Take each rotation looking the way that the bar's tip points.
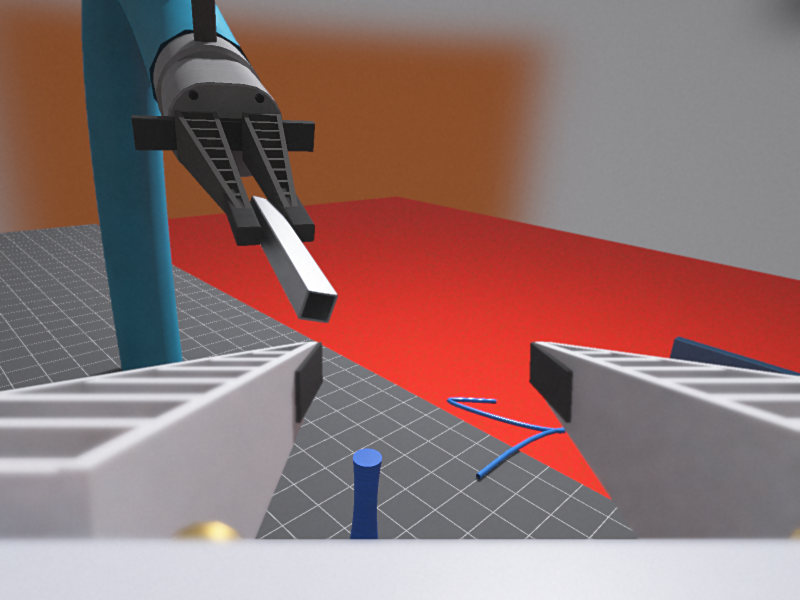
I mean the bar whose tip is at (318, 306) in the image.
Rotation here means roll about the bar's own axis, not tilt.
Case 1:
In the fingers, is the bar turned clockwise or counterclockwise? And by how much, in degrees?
16.5 degrees counterclockwise
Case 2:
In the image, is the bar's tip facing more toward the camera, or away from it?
toward
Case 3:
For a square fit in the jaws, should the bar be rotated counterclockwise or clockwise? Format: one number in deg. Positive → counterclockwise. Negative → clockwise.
-16.5
